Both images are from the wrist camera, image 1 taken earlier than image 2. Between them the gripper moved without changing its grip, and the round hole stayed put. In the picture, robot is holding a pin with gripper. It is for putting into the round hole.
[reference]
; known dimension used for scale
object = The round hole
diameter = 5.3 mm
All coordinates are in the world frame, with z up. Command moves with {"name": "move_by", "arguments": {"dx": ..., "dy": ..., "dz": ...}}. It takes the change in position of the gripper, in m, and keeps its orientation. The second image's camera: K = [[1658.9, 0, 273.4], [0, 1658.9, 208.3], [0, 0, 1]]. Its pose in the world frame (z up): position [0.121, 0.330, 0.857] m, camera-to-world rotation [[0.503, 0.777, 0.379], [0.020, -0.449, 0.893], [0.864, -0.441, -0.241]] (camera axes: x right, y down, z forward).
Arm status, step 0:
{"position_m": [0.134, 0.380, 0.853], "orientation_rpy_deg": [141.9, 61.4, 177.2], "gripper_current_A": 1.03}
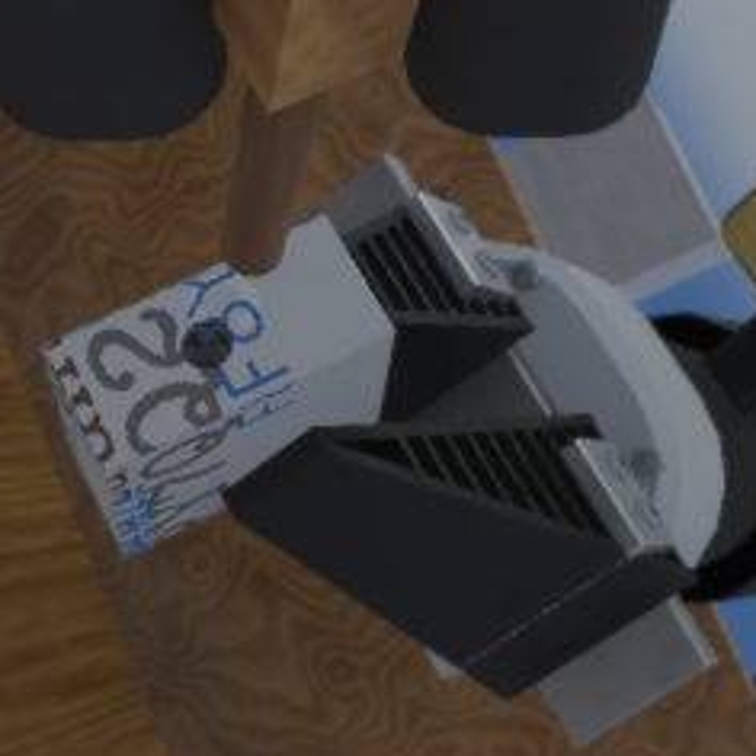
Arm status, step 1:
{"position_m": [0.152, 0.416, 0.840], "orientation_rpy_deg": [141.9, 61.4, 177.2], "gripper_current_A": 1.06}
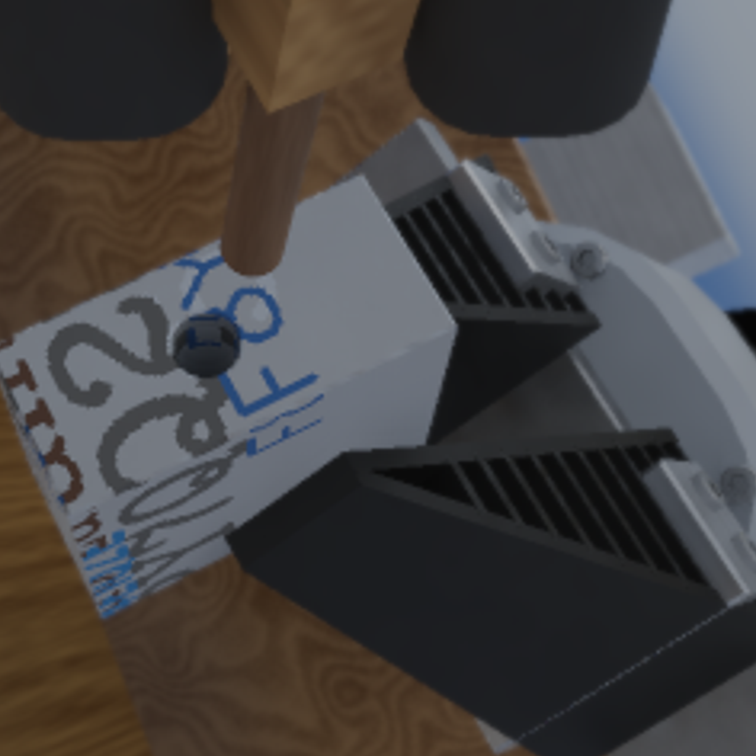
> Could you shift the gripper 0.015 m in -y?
{"name": "move_by", "arguments": {"dx": 0.000, "dy": -0.015, "dz": 0.000}}
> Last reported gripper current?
1.06 A
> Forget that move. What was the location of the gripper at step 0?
[0.134, 0.380, 0.853]
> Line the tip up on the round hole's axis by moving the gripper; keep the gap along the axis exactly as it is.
{"name": "move_by", "arguments": {"dx": -0.002, "dy": 0.000, "dz": -0.003}}
